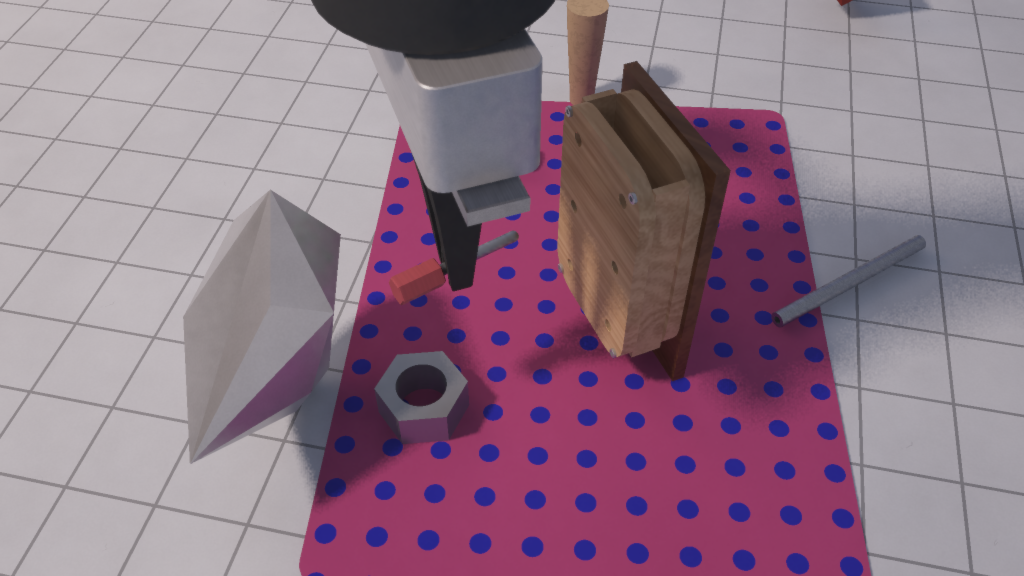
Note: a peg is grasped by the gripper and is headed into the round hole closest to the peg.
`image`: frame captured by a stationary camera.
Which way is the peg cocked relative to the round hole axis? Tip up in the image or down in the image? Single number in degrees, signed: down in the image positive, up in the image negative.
-8
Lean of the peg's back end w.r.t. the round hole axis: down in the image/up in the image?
down
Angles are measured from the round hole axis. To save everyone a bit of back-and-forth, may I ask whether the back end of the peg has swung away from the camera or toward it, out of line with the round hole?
Toward
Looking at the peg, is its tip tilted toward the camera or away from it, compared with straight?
away
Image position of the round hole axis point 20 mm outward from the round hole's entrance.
(527, 220)
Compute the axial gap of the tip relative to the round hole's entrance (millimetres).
27.5
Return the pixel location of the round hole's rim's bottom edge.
(575, 212)
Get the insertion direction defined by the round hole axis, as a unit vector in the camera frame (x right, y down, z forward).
[0.92, -0.29, 0.25]
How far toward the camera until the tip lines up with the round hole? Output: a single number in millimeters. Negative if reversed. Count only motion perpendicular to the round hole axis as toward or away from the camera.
-8.3
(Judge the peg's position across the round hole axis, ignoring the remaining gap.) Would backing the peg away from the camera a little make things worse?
No
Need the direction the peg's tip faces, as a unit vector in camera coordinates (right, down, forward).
[0.84, -0.41, 0.36]
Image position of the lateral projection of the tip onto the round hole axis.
(509, 225)
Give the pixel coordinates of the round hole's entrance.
(573, 206)
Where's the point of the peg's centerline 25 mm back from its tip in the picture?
(461, 260)
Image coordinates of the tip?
(517, 234)
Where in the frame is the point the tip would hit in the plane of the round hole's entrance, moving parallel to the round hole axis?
(583, 214)
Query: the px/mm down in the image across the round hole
2.6
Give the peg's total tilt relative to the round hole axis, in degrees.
10
